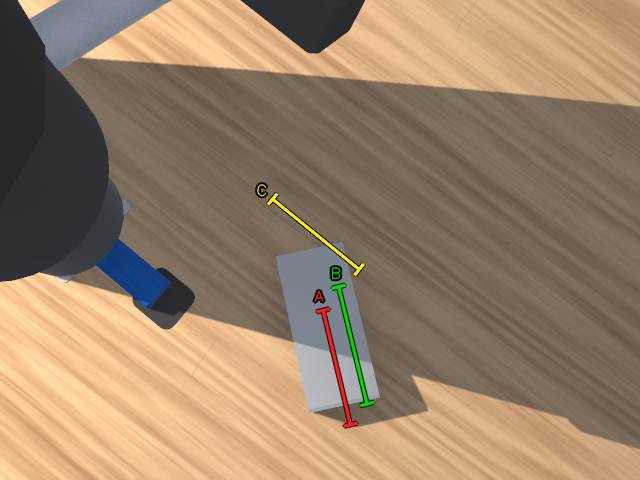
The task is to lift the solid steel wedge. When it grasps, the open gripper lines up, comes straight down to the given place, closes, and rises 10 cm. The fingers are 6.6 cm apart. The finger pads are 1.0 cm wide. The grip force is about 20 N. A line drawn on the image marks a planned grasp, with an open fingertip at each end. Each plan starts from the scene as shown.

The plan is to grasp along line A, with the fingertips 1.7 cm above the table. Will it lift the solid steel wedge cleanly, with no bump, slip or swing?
No

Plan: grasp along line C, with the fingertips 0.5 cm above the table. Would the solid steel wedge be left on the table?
Yes
